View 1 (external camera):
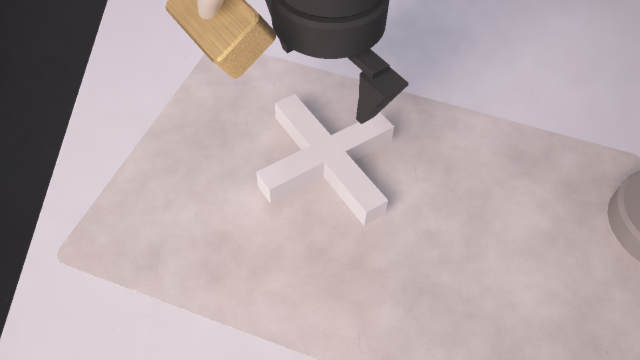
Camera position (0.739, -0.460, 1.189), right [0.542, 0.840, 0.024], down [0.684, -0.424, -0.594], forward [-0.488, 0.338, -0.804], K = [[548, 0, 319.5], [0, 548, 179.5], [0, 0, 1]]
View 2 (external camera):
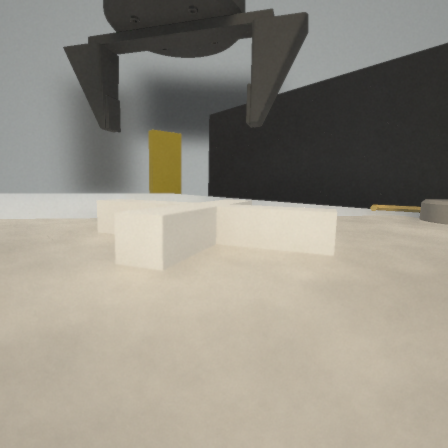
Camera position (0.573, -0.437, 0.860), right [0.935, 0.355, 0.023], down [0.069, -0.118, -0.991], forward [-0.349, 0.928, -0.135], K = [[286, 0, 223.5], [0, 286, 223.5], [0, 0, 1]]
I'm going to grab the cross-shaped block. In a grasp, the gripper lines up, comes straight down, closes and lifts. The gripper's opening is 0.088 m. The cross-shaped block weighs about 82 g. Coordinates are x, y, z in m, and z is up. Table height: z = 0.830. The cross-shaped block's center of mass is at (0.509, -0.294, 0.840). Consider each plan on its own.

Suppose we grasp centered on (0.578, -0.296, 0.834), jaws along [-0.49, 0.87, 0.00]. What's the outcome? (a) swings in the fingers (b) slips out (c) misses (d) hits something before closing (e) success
b

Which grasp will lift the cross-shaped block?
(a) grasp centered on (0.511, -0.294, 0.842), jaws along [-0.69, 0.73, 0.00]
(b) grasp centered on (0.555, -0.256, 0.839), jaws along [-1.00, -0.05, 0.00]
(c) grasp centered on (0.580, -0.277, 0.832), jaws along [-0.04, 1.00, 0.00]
(a)

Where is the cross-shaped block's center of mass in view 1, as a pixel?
(327, 155)

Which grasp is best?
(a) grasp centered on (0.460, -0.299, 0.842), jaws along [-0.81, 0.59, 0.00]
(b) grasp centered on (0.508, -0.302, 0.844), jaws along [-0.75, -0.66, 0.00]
(b)

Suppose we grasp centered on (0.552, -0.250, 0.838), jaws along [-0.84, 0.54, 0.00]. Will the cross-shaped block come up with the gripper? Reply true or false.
false

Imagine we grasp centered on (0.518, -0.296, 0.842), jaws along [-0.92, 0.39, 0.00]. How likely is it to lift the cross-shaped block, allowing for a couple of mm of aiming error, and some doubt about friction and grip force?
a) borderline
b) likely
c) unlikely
a

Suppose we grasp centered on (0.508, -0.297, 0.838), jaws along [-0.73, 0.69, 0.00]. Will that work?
Yes

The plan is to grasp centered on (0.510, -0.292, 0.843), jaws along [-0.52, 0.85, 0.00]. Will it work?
Yes

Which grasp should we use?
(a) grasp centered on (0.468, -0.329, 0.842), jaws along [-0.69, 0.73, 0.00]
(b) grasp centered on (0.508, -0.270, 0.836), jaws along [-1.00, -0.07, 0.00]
(b)
